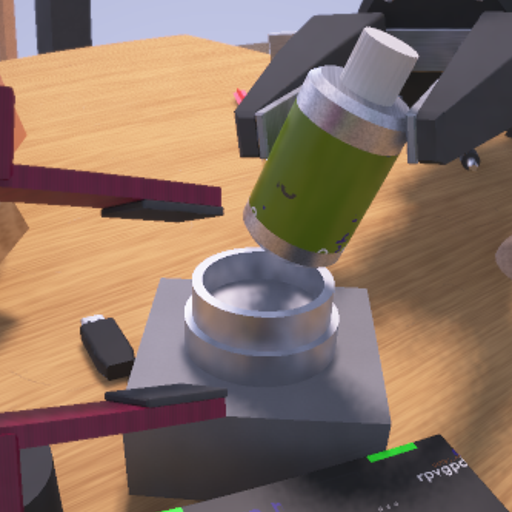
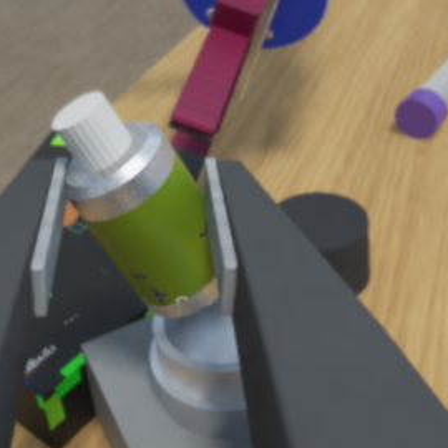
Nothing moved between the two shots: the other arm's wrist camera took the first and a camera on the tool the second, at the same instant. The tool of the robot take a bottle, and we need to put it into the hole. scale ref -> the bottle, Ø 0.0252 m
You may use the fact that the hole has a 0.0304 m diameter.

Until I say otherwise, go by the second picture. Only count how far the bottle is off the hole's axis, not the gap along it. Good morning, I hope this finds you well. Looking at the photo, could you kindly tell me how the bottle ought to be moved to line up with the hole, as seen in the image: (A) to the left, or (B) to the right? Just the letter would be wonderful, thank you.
B
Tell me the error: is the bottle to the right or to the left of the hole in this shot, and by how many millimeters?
To the left, 5.8 millimeters
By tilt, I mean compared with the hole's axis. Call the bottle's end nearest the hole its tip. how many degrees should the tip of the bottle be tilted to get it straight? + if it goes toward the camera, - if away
+2°
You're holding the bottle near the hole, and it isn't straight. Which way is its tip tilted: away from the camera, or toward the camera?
away
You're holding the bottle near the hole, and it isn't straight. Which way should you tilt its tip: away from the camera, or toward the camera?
toward
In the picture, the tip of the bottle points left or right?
right
